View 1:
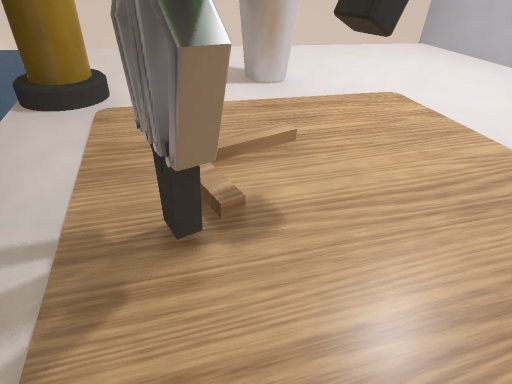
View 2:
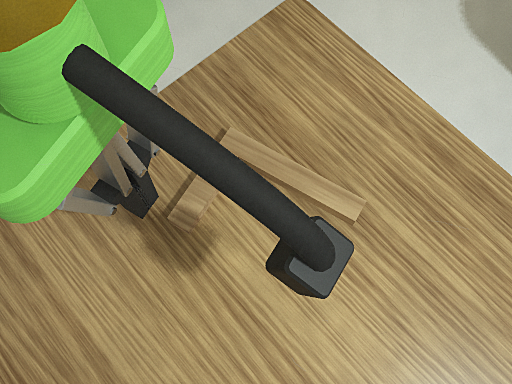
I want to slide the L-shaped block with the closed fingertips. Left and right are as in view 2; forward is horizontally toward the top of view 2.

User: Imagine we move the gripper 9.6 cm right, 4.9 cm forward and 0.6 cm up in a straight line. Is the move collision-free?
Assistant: No.
